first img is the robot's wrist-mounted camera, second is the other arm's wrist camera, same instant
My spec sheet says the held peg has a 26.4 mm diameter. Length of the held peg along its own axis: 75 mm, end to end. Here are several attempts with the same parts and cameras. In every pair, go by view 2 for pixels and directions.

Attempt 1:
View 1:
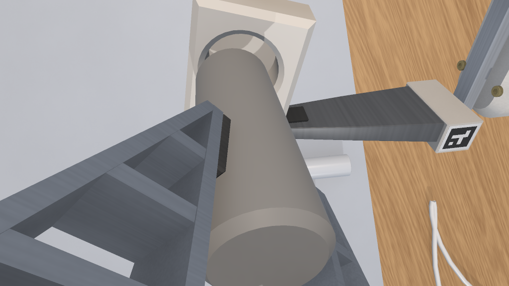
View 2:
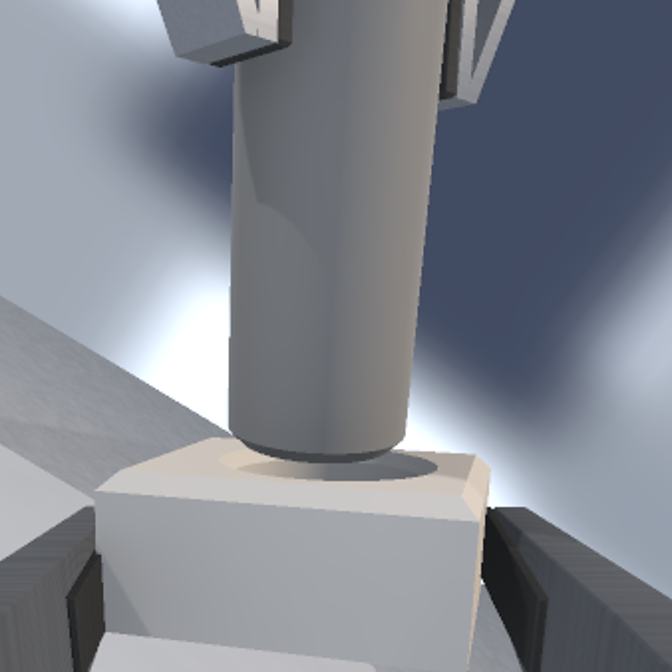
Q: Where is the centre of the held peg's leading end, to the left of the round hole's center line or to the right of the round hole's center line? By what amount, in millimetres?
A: Left, 1.9 mm
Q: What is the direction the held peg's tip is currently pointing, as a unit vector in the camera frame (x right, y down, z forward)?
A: [-0.05, 0.92, 0.38]

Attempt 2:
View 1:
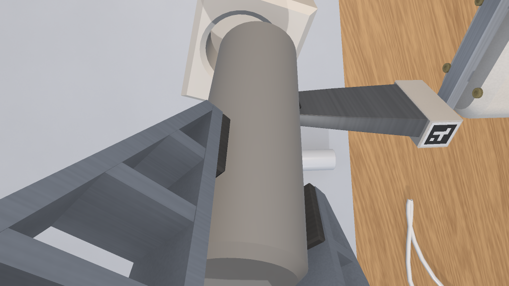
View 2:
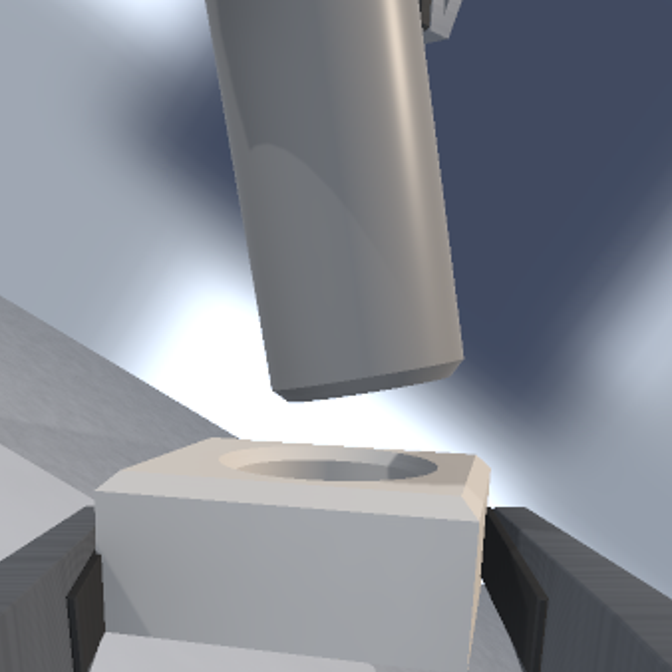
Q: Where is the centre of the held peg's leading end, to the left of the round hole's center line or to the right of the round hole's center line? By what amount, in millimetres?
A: Right, 5.3 mm
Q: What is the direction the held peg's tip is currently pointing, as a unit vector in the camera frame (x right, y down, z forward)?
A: [0.16, 0.97, 0.20]

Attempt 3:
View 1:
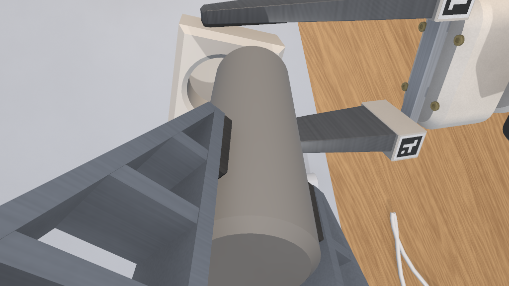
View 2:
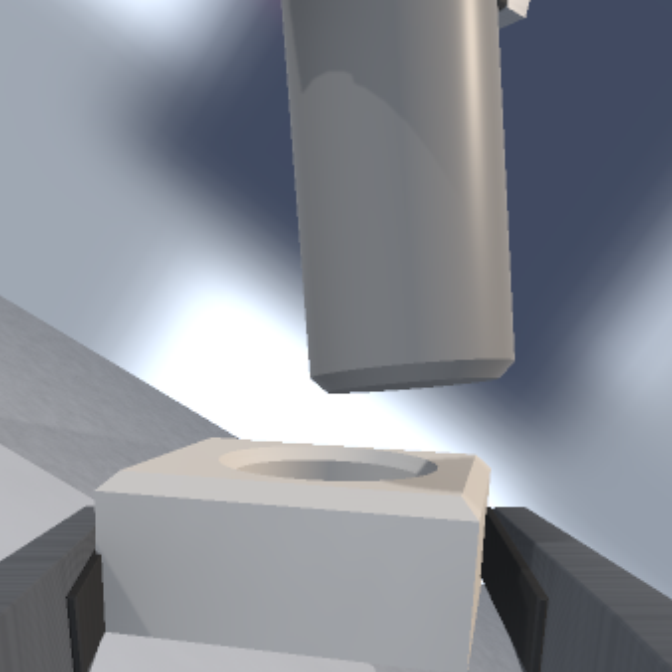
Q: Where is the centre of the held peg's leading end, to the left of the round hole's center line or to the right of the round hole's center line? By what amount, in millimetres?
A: Right, 11.0 mm
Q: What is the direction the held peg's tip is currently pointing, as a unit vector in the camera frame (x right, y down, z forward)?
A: [0.08, 0.99, 0.12]

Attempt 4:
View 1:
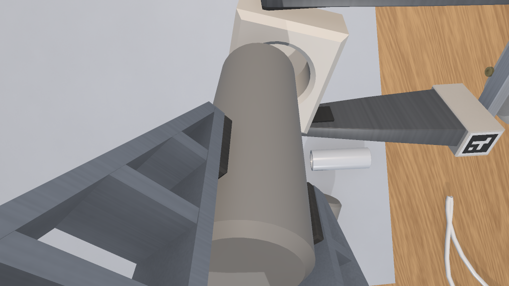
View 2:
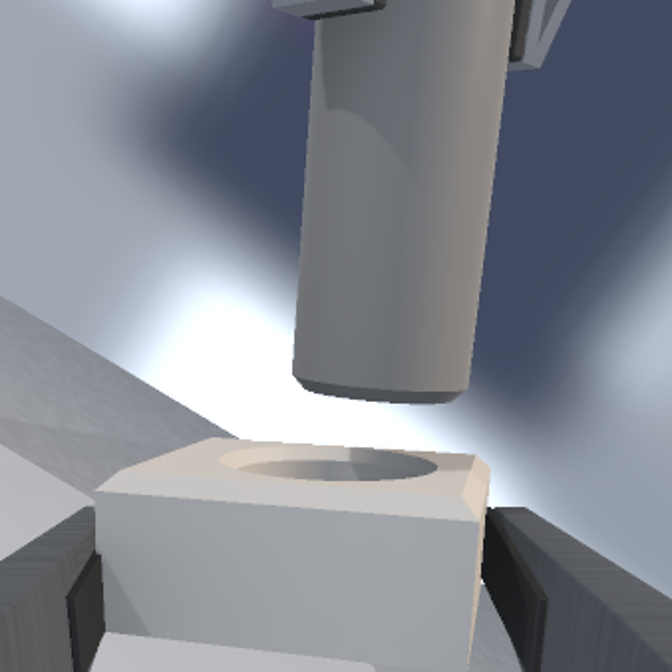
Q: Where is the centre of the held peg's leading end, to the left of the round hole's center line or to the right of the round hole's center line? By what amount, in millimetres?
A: Right, 6.9 mm
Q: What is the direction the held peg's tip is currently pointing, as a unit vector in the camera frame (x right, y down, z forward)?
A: [-0.07, 0.96, 0.27]
